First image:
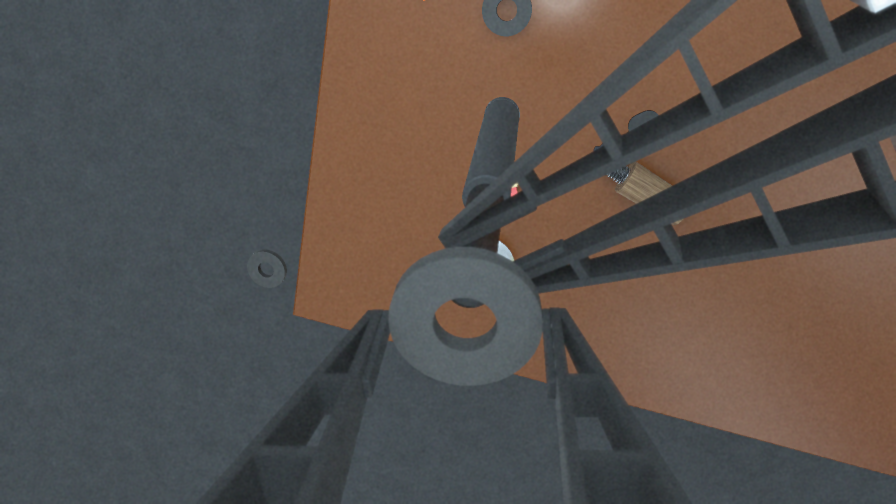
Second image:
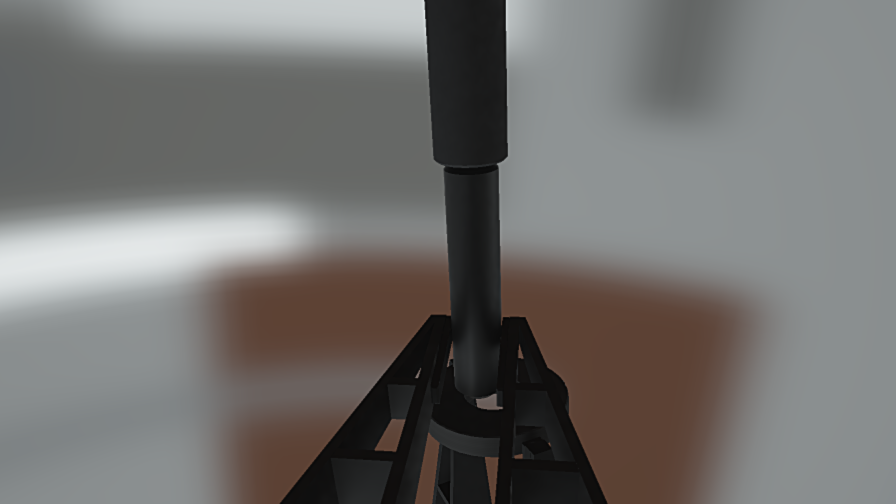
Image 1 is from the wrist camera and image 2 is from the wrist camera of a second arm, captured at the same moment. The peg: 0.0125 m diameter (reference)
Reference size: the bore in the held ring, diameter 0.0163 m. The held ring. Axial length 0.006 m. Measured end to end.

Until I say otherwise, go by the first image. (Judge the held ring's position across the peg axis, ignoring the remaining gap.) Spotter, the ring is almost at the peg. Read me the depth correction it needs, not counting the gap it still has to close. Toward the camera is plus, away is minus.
+4.6 mm
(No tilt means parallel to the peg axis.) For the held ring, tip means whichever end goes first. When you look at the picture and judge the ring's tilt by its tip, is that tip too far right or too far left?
The tip is too far left.
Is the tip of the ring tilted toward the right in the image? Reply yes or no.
no
